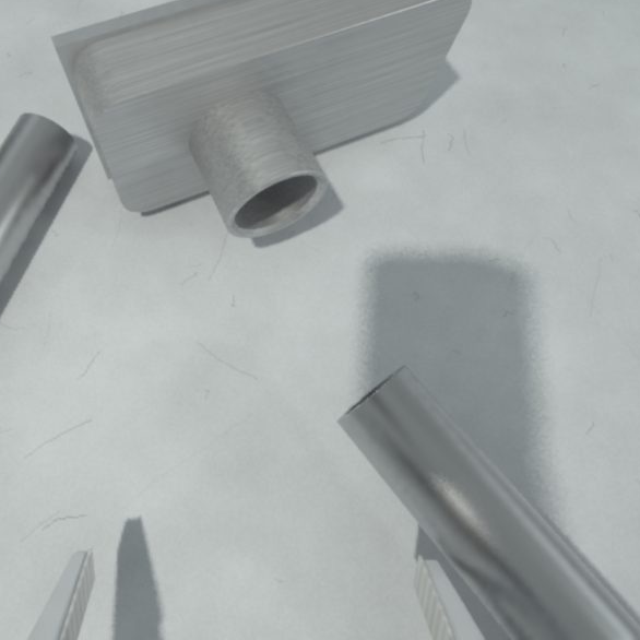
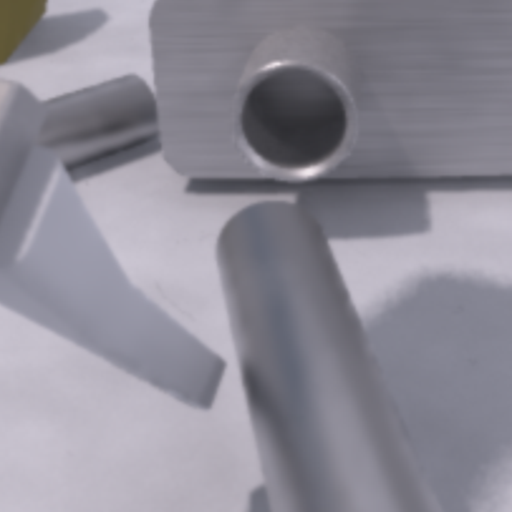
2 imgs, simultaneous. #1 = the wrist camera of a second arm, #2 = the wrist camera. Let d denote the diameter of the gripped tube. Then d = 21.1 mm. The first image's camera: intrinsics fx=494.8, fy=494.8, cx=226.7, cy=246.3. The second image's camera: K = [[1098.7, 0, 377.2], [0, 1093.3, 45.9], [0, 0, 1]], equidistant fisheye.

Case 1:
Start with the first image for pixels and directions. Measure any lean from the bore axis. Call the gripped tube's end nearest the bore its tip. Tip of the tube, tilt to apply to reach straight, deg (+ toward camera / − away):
-5°

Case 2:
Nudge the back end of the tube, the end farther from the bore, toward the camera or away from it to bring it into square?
Toward the camera

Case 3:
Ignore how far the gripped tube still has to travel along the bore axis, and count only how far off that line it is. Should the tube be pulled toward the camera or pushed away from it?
pulled
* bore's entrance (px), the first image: [278, 207]
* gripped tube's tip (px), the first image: [370, 393]
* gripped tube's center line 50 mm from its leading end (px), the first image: [542, 595]
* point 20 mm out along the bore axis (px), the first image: [312, 270]
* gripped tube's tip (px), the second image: [271, 250]
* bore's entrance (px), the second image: [293, 123]
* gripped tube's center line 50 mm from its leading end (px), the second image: [319, 404]
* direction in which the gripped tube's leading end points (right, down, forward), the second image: [-0.23, -0.30, 0.93]
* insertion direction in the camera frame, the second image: [0.02, -0.31, 0.95]
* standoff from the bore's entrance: 51.9 mm
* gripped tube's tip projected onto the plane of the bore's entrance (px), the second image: [294, 144]
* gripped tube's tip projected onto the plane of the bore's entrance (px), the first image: [277, 216]

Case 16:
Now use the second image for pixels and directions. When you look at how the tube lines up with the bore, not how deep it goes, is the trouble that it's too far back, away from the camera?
Yes
